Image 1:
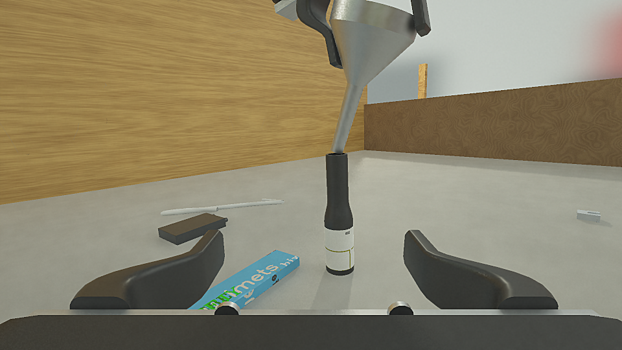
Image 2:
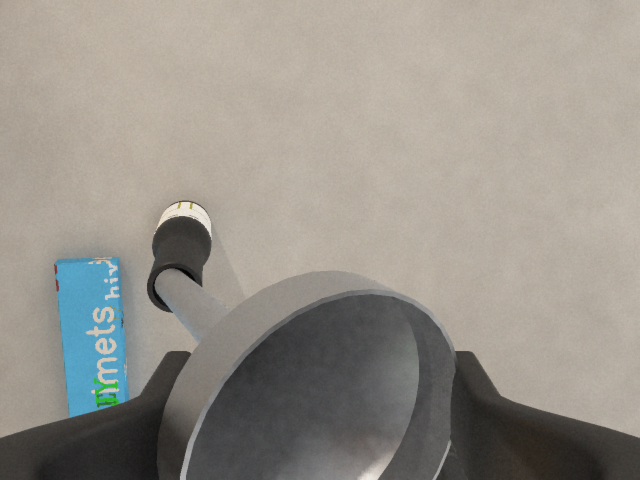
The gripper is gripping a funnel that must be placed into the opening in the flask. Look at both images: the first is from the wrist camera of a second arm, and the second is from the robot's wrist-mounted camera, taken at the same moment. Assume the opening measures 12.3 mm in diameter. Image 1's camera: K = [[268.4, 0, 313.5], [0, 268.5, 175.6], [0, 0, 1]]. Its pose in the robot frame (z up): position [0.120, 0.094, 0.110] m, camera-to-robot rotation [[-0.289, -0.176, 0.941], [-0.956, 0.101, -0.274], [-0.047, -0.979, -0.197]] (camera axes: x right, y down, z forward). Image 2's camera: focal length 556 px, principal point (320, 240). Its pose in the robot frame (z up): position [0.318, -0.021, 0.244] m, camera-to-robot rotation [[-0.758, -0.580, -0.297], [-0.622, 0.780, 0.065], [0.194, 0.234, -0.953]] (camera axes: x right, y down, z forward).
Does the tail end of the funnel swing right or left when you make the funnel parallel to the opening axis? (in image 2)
left
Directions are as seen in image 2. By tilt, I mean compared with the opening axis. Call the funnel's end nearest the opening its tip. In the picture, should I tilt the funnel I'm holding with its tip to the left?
No
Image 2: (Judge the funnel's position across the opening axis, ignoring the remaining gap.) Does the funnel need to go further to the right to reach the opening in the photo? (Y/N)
Y
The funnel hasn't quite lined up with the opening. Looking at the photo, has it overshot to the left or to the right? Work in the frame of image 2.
It has overshot to the left.
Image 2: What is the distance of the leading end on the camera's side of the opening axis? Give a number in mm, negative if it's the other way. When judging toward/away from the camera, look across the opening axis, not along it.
1.6
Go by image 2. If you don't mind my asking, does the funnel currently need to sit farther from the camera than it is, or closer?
farther
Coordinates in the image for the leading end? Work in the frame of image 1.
(336, 151)
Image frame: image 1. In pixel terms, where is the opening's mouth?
(336, 153)
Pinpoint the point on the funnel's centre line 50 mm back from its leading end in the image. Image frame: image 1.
(357, 77)
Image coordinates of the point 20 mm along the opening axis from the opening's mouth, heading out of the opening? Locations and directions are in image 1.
(335, 124)
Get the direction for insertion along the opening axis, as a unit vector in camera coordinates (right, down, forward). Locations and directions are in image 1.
[0.05, 0.98, 0.20]
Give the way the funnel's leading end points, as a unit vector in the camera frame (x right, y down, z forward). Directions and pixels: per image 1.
[-0.23, 0.89, 0.40]
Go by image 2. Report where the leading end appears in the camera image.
(170, 283)
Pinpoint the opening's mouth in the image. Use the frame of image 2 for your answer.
(174, 287)
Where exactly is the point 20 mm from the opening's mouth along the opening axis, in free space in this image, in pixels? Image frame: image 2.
(170, 313)
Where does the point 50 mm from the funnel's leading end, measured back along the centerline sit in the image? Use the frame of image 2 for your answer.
(243, 353)
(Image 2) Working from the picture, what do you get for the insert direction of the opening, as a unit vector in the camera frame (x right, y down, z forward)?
[-0.19, -0.23, 0.95]
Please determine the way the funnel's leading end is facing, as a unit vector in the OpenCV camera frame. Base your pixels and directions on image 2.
[-0.53, -0.23, 0.82]
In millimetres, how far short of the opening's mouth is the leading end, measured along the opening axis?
1.7 mm
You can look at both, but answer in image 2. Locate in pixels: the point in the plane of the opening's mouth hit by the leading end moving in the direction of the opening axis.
(170, 281)
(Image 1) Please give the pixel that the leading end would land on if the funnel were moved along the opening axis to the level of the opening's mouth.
(336, 153)
